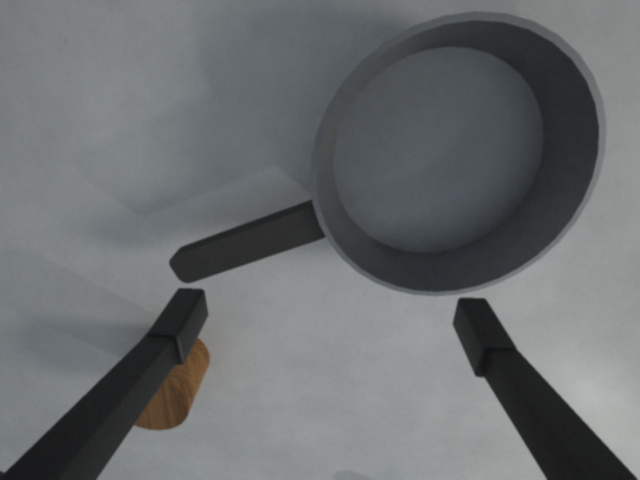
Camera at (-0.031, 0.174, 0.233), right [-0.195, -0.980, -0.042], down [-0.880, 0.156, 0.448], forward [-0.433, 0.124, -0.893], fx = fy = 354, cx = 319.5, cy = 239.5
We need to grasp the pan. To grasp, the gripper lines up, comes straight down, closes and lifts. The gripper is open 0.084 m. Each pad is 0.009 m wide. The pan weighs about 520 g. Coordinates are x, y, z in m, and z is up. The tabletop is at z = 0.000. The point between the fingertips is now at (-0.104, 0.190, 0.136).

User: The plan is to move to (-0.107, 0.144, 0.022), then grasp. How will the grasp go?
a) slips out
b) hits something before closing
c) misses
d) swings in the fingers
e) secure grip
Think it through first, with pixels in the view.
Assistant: Open fingertips: (339, 185) and (477, 188)
Their height above the table: 0.022 m
Way in: a finger hits the pan at (323, 199).
Answer: b
